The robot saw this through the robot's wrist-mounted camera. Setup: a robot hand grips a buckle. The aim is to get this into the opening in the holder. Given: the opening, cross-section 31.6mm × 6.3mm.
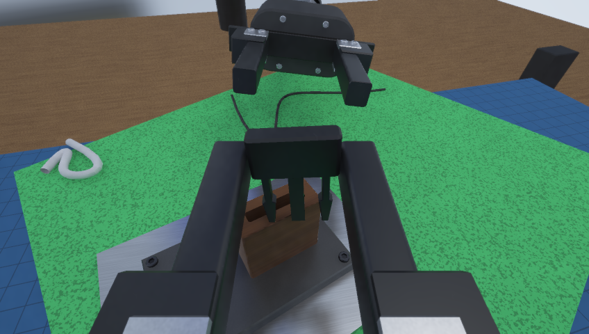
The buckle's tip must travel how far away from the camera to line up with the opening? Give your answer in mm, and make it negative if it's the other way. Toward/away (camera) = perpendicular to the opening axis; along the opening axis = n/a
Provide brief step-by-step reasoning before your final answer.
Leading end at [298, 216], opening at [275, 204]
Gap along the axis ≈ 1.2 mm
Pushed straight in, it lands at [298, 218]
Its miss has a component of 14.3 px nearer to the camera
Scale that way ≈ 1.66 px/mm
Offset = 14.3 / 1.66 = 8.6 mm
Final answer: +8.6

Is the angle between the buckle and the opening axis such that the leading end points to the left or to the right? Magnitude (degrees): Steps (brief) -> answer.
Leading end at [298, 216]
30 mm back along its center line: [295, 169]
If it were straight, that would be at [299, 171]
The difference has a component of 3.9 px to the left
At about 2.51 px/mm, that's 3.9 / 2.51 = 1.6 mm
Its back end leans asin(1.6 / 30) = 3° that way, so its leading end points to the right
Final answer: right, 3°

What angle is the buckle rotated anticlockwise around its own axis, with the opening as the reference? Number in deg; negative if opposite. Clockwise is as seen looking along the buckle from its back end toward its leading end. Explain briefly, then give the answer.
Across its leading end, its midline runs from [269, 217] to [327, 215]
Matched to the opening, that would run from [272, 230] to [322, 204]
So it's rolled about 31° clockwise
Final answer: -31

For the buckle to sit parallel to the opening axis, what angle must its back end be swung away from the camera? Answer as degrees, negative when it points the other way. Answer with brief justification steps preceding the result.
Leading end at [298, 216]
30 mm back along its center line: [295, 169]
If it were straight, that would be at [299, 171]
The difference has a component of 1.8 px further from the camera
At about 1.75 px/mm, that's 1.8 / 1.75 = 1.0 mm
Its back end leans asin(1.0 / 30) = 2° that way, so its leading end points nearer to the camera
Final answer: -2
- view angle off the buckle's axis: 38°
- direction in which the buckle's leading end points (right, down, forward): [0.05, 0.75, 0.66]
